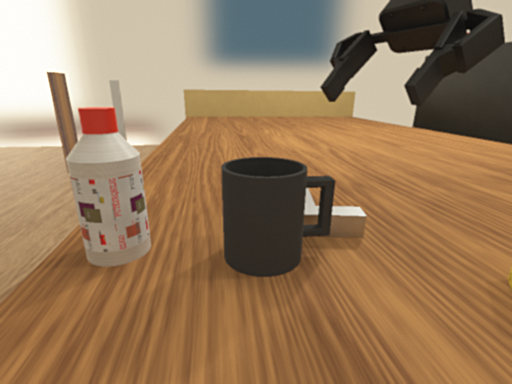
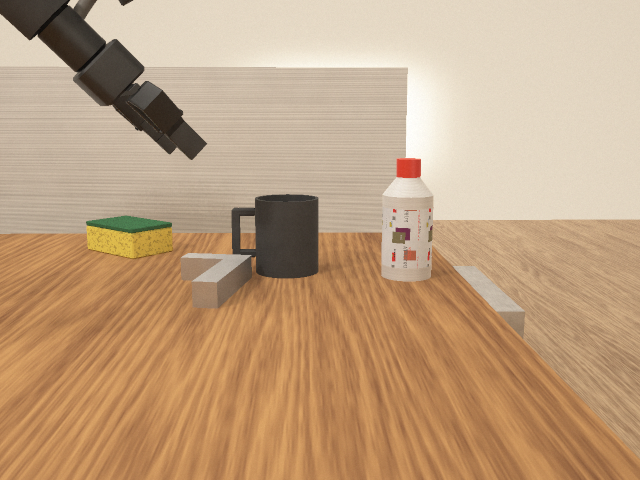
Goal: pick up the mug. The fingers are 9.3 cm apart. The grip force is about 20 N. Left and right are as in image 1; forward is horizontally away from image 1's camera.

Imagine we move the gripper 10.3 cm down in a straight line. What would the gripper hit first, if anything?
Nothing
